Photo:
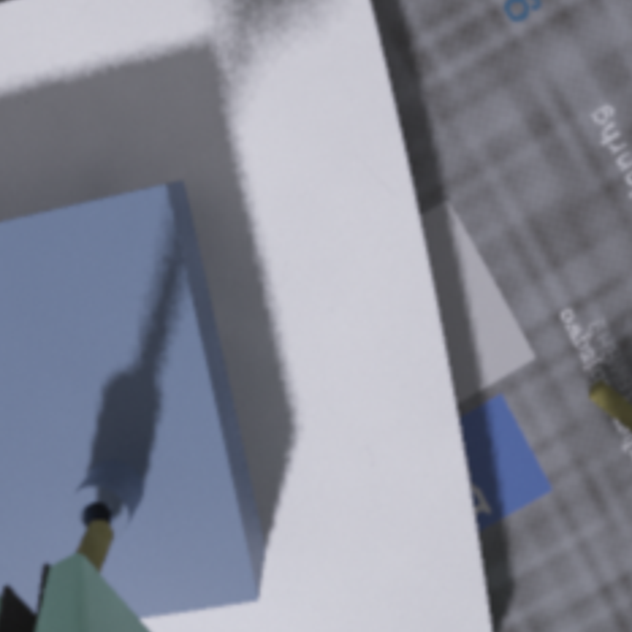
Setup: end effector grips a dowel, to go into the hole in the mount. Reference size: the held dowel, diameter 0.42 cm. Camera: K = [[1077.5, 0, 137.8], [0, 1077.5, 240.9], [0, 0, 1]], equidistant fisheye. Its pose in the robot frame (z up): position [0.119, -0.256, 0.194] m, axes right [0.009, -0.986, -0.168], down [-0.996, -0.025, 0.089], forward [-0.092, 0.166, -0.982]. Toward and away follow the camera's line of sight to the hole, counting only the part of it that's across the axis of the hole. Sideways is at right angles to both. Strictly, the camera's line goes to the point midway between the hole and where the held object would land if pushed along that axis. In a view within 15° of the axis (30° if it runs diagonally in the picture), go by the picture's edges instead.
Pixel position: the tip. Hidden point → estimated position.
(100, 533)
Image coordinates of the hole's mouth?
(96, 516)
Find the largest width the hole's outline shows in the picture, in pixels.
31 px
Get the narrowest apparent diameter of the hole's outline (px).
28 px
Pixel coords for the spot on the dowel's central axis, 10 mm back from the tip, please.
(90, 555)
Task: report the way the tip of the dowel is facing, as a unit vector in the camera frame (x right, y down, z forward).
[0.09, -0.04, 1.00]
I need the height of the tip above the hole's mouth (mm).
2 mm
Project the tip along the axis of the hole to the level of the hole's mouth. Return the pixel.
(103, 527)
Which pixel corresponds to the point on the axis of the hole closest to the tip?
(93, 522)
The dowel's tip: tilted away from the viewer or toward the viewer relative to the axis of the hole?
away
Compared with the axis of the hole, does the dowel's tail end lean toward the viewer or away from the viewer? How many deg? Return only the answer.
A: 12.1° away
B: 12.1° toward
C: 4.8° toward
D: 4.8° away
C
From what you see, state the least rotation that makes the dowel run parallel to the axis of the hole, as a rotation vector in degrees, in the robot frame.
[-4, -3, 0]
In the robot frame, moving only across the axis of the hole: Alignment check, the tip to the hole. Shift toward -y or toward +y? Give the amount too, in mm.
+y, 1 mm
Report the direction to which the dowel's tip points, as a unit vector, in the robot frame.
[-0.05, 0.08, -1.00]
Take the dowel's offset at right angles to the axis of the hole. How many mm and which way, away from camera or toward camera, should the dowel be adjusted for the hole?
1 mm toward the camera.
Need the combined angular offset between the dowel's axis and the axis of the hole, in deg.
5.3°
